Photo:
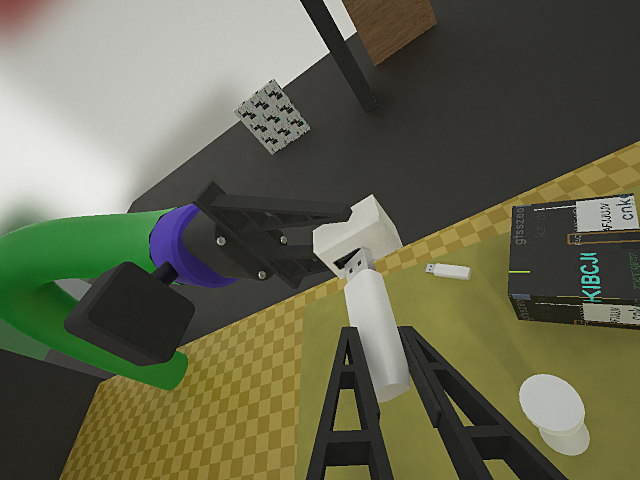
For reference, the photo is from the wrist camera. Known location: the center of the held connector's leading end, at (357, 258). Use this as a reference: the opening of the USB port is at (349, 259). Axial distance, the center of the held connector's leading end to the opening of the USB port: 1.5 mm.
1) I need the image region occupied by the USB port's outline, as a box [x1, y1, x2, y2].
[333, 248, 365, 269]

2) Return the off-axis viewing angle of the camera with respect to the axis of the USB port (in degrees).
42

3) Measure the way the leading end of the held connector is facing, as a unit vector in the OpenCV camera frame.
[-0.09, -0.69, 0.72]

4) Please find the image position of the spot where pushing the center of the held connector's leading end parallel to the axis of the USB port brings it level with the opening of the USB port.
(356, 255)

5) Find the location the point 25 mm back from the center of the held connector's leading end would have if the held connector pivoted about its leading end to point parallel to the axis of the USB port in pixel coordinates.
(367, 306)

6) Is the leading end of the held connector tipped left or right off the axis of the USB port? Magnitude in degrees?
1° left

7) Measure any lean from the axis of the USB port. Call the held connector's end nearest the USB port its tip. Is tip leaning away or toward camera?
toward

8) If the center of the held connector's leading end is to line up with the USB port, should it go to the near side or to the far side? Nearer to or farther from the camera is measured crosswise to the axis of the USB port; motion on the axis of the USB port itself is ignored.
far side

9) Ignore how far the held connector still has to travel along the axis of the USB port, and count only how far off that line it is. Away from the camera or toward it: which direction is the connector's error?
Toward the camera.

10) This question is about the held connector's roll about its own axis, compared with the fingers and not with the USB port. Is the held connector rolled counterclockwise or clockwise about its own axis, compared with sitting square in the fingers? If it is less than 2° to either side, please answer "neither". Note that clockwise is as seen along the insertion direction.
clockwise

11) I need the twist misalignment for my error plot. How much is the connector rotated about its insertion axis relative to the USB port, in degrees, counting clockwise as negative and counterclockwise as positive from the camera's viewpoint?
20°

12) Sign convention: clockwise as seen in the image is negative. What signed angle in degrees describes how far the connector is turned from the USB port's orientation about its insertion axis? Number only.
20

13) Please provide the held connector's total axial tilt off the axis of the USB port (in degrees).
6
